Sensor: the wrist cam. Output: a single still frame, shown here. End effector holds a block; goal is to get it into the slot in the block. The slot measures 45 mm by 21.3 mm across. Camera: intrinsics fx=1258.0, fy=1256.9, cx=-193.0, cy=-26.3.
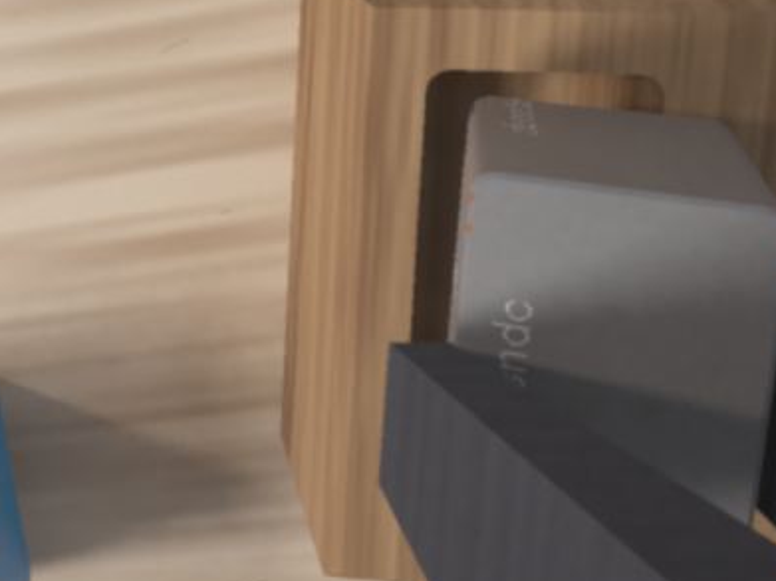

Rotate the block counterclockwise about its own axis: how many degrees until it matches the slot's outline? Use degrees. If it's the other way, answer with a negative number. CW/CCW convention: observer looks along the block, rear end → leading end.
1

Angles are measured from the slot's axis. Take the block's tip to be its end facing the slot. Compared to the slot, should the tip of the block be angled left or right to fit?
Left.
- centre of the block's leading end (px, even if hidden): (572, 333)
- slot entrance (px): (527, 289)
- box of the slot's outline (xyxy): [400, 68, 667, 505]
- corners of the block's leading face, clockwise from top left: (475, 97), (728, 125), (669, 570), (436, 513)
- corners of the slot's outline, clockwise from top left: (426, 68), (667, 75), (626, 505), (400, 485)
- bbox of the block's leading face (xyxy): [436, 97, 728, 570]
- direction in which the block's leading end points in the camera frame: [0.46, -0.16, 0.87]
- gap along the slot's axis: 8.9 mm
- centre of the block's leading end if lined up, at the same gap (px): (560, 328)
